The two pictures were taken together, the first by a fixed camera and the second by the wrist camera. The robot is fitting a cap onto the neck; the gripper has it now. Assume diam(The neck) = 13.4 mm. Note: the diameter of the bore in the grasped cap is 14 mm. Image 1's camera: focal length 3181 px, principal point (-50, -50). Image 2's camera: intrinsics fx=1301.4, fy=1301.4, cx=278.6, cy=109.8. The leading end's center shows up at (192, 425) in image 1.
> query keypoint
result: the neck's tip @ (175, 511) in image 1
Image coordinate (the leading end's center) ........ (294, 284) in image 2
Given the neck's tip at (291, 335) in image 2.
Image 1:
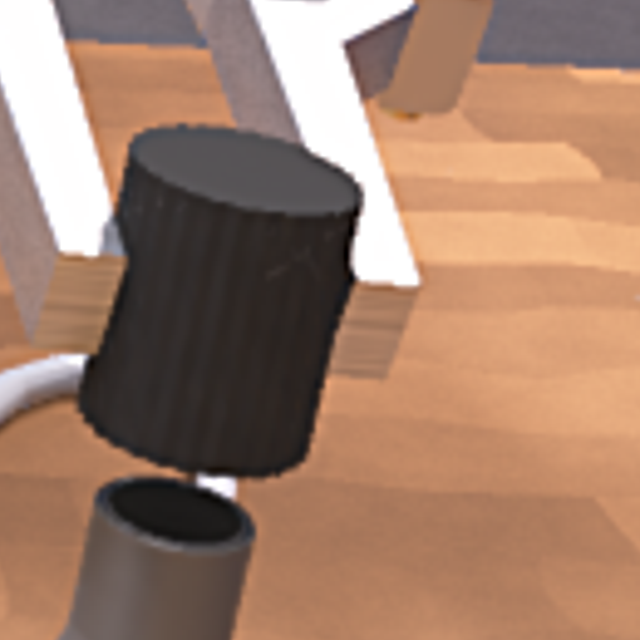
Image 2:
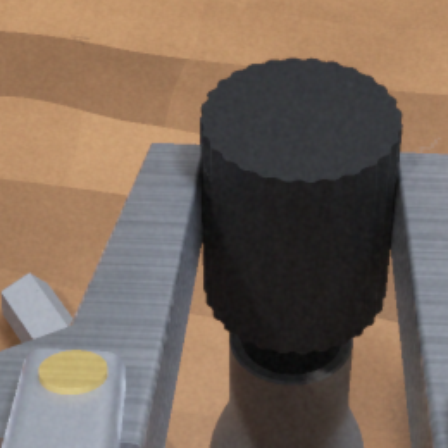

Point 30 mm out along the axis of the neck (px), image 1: (250, 166)
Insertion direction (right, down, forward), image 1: [-0.18, 0.95, 0.27]
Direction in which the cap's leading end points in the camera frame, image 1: [-0.18, 0.95, 0.27]
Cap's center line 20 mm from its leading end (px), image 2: (300, 134)
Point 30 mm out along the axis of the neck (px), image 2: (299, 115)
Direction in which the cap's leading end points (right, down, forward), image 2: [-0.02, 0.79, 0.61]
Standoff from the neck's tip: 7.6 mm
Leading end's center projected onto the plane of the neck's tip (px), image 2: (292, 335)
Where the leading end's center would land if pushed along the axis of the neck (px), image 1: (173, 511)

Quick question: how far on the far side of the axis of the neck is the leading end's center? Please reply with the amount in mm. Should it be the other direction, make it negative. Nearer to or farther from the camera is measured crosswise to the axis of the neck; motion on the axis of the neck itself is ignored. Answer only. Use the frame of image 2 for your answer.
0.0

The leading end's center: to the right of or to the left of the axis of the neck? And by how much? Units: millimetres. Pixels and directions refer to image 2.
Right, 0.2 mm
